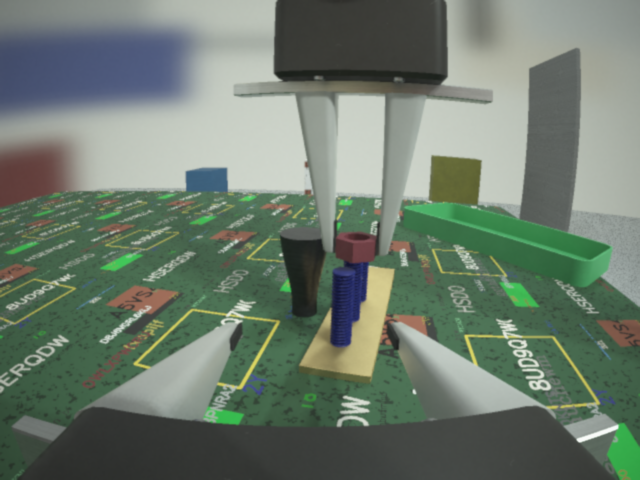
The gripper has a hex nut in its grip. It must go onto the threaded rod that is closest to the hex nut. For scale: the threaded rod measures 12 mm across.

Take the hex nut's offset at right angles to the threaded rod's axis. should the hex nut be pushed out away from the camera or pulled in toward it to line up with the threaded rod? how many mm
pulled in toward the camera, 4.5 mm

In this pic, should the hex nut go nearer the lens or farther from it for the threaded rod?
Nearer

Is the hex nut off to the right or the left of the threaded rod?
It's off to the right.
